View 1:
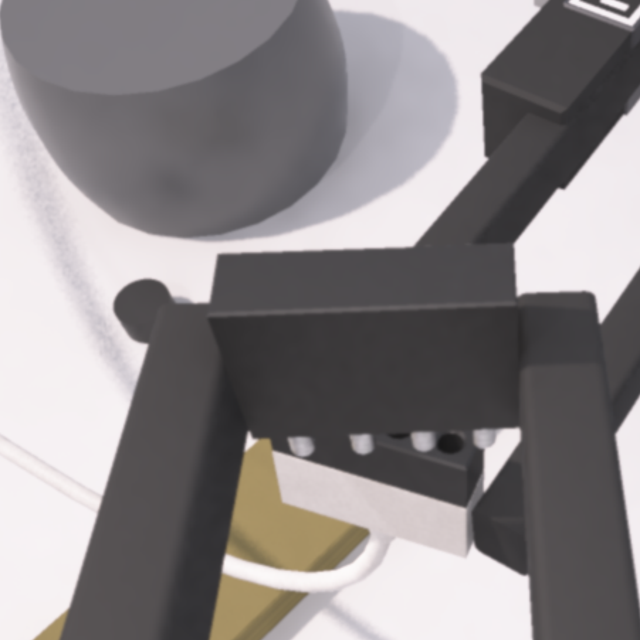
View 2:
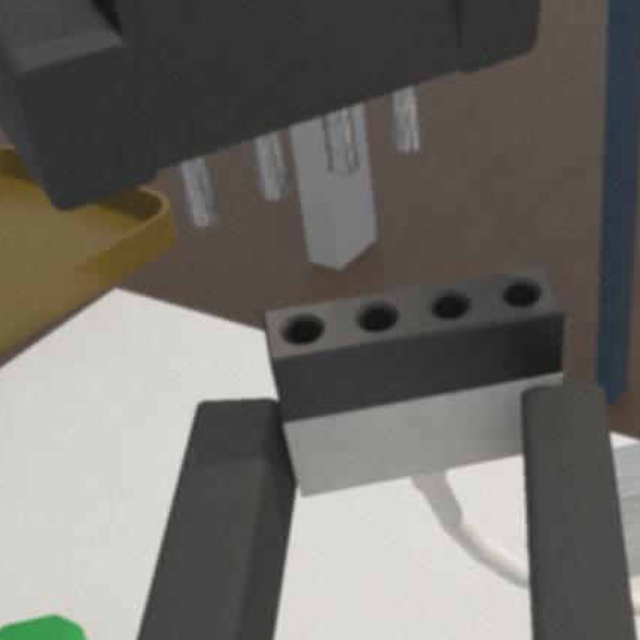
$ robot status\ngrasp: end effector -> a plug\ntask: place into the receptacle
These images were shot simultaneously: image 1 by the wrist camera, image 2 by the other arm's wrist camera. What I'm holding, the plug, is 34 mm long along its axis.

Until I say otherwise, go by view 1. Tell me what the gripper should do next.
Tilt the plug's tail end 3 deg right and 6 deg farther from the camera, pivoting on its leading end. Twist it 21 deg clockwise, as seen from its tail end. Shift the plug 2 mm left and 13 mm farther from the camera. Then guide it straight in.
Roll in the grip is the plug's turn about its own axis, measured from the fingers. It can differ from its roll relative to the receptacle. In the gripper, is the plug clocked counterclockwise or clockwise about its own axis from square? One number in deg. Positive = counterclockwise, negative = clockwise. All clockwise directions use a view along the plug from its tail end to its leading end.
0
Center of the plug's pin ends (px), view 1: [394, 442]
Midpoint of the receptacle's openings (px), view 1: [374, 419]
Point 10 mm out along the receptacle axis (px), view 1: [370, 374]
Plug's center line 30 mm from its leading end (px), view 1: [368, 300]
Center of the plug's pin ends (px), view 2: [310, 179]
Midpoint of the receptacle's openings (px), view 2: [413, 310]
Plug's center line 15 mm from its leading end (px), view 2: [287, 43]
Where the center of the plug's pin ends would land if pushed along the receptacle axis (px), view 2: [323, 258]
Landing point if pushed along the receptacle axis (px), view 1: [397, 490]
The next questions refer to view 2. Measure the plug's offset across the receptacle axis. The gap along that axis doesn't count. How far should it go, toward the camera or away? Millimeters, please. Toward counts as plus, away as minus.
+10 mm
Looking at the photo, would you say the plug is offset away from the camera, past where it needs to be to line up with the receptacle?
Yes
